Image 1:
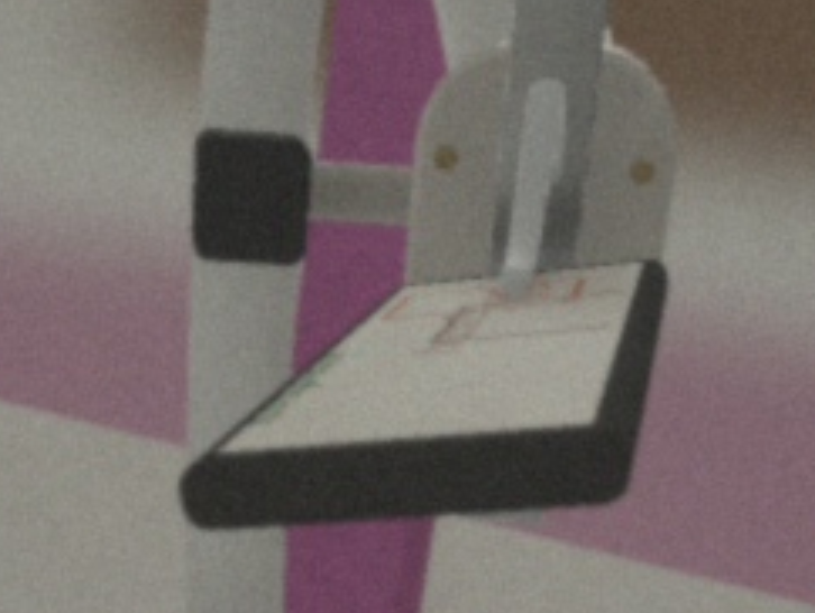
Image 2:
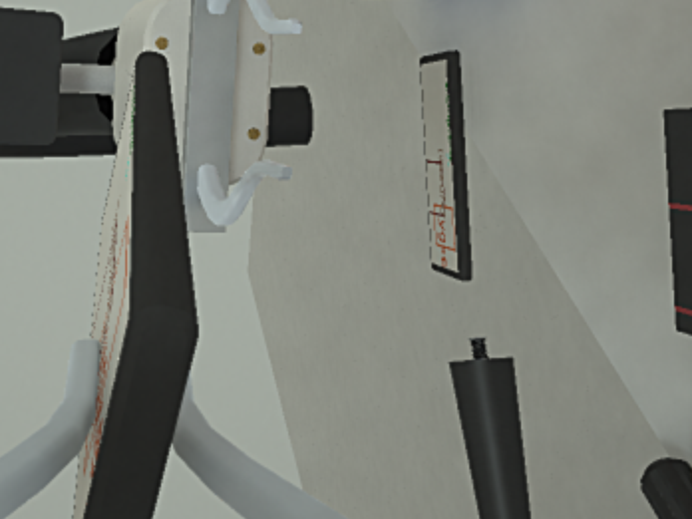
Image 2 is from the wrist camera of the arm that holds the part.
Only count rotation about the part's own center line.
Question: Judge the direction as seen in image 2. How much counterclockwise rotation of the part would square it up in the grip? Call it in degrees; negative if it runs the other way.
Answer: 10.7
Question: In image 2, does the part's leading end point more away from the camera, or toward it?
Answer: away
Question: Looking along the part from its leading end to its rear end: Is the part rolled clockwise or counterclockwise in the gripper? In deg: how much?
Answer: 10.7 degrees counterclockwise
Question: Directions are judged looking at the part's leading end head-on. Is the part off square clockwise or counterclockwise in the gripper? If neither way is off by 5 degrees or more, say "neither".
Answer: counterclockwise
